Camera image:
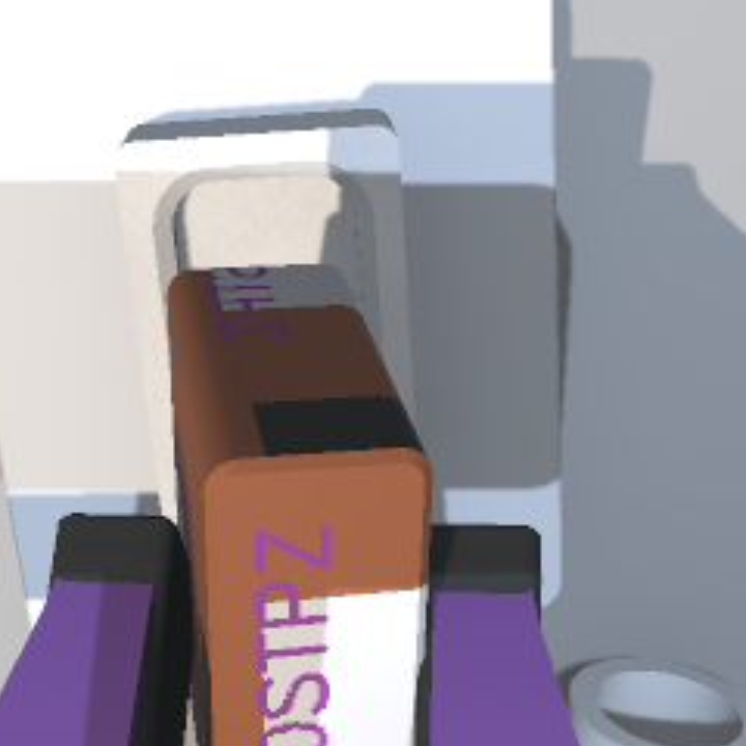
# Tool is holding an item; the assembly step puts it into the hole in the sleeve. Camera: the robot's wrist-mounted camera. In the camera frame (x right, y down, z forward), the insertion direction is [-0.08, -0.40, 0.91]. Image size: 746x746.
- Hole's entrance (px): (279, 379)
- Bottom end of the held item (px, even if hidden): (259, 475)
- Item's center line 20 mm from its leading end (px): (291, 599)
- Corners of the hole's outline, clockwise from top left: (165, 188), (353, 175), (380, 550), (212, 564)
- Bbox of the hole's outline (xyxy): [165, 175, 380, 564]
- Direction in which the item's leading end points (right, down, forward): [-0.22, -0.50, 0.84]
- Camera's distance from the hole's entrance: 17.4 cm
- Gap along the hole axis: 40.8 mm
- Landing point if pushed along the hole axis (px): (268, 338)
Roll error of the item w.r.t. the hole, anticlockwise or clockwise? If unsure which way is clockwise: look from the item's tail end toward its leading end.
Clockwise
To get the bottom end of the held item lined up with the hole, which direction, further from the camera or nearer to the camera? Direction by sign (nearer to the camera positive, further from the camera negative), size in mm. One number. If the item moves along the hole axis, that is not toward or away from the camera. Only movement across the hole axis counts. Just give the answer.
-4.9
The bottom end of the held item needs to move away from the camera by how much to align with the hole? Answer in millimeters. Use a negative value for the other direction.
4.9
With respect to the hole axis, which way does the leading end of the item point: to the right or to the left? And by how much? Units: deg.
9° left
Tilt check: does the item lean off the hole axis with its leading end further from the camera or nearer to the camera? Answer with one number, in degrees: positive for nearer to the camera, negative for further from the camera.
6
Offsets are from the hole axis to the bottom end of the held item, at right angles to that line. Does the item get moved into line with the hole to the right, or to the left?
right
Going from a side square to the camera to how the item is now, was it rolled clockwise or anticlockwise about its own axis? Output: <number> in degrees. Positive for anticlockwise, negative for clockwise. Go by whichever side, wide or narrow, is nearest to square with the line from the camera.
-12
